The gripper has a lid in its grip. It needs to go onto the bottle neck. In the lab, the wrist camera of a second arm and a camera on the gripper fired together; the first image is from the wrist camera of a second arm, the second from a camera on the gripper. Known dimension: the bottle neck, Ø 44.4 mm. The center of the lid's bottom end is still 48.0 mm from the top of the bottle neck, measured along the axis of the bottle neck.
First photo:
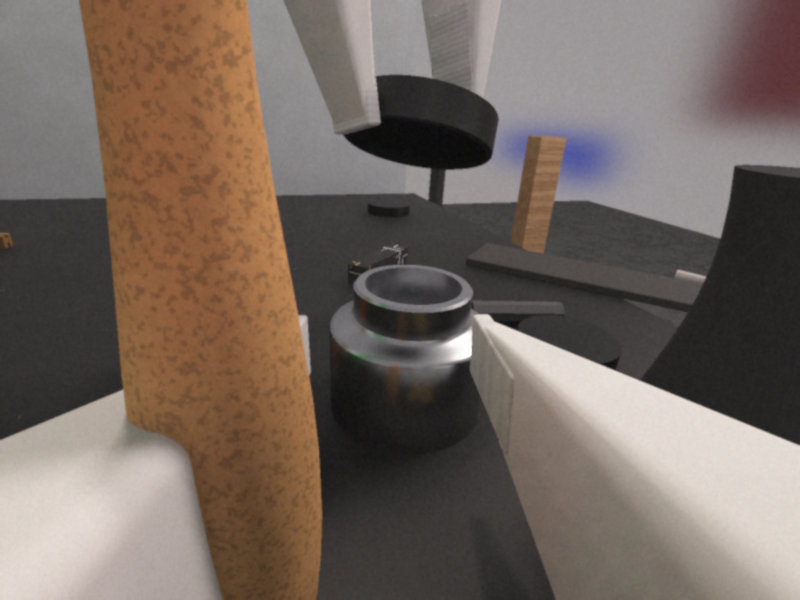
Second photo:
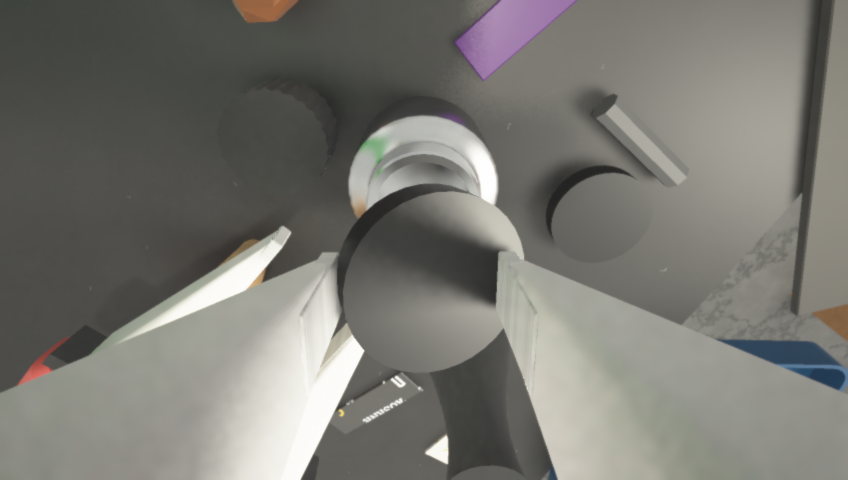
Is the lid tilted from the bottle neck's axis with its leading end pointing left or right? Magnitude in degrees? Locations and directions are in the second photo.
19.7° left

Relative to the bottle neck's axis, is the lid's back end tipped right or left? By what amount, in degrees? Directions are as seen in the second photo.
19.7° right

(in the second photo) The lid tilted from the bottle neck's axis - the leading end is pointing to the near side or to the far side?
far side

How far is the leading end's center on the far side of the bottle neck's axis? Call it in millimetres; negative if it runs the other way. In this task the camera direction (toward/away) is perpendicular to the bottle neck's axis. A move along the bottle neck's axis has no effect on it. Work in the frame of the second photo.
-3.0

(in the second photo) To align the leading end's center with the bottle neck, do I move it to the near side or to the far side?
far side
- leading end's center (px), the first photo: (416, 147)
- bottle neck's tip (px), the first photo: (413, 284)
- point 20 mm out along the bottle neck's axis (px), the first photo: (417, 231)
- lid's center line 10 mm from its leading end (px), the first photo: (421, 116)
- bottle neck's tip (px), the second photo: (424, 208)
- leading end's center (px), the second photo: (425, 271)
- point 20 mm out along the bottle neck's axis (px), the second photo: (424, 233)
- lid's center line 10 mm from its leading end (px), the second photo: (438, 285)
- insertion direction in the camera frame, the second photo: [-0.02, -0.48, 0.88]
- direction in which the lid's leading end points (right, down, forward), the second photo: [-0.35, -0.29, 0.89]
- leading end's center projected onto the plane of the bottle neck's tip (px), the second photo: (423, 201)
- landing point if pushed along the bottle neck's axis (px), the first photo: (407, 281)

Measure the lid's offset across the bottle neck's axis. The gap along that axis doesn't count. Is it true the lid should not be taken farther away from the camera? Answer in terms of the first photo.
Yes
